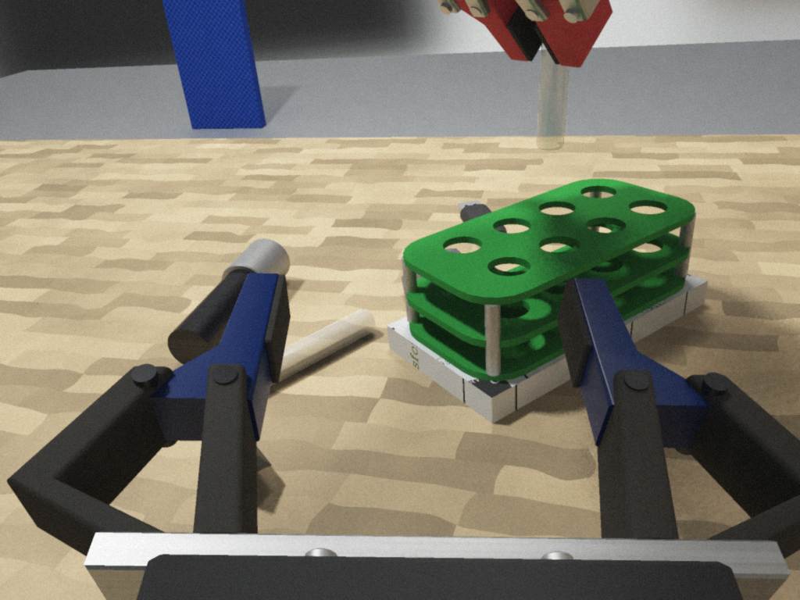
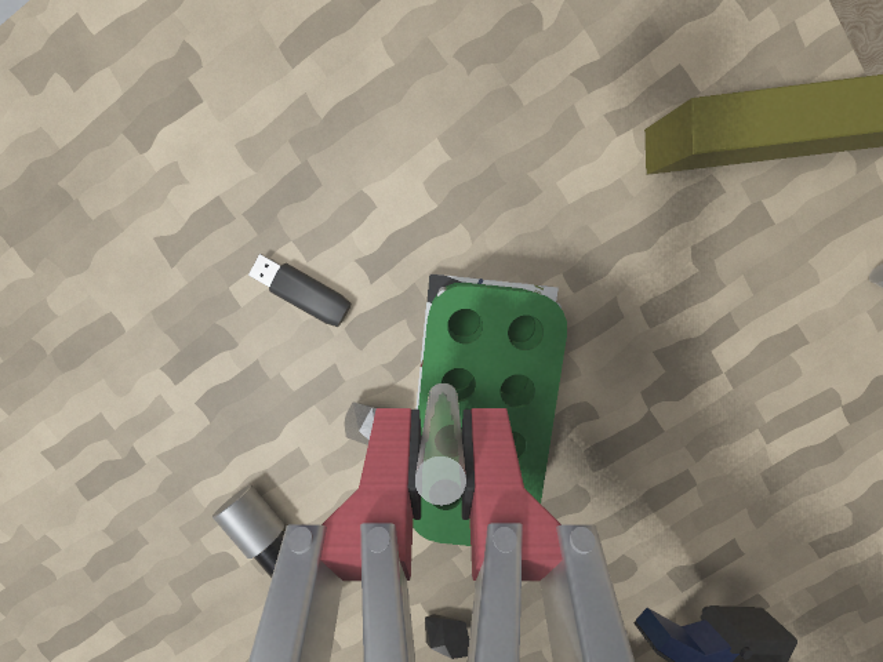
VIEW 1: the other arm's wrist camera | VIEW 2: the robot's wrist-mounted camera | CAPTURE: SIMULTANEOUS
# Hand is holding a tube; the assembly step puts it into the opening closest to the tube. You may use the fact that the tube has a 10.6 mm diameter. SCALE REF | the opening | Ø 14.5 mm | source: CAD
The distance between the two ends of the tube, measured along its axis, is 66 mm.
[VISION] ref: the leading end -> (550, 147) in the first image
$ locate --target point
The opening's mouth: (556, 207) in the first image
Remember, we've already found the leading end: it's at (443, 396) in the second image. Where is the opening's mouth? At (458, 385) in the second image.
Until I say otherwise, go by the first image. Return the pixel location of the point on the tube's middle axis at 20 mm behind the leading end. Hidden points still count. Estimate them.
(553, 94)
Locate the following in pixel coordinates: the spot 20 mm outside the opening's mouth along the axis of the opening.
(558, 159)
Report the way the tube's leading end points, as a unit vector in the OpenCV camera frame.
[0.04, 0.88, 0.46]
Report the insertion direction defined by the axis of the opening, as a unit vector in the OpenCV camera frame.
[0.08, 0.87, 0.49]
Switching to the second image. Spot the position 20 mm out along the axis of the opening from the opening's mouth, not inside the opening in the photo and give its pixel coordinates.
(459, 400)
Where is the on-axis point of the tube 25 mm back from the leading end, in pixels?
(442, 418)
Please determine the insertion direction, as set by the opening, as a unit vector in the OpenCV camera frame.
[0.01, -0.16, 0.99]
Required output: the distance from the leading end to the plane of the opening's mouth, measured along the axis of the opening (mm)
23.2
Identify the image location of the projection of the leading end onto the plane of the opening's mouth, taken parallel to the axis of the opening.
(443, 379)
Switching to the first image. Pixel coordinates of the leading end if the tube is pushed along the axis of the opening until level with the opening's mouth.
(548, 202)
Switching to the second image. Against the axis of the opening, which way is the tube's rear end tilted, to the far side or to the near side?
near side
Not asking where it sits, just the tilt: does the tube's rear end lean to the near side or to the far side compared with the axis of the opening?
near side
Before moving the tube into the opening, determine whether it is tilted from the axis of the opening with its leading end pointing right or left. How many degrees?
0 deg
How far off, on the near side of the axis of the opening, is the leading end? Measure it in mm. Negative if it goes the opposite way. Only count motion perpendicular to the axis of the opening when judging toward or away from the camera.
2.5
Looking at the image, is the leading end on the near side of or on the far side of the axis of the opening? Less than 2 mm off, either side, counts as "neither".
near side
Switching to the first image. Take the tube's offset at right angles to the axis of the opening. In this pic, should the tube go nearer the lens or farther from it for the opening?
Nearer
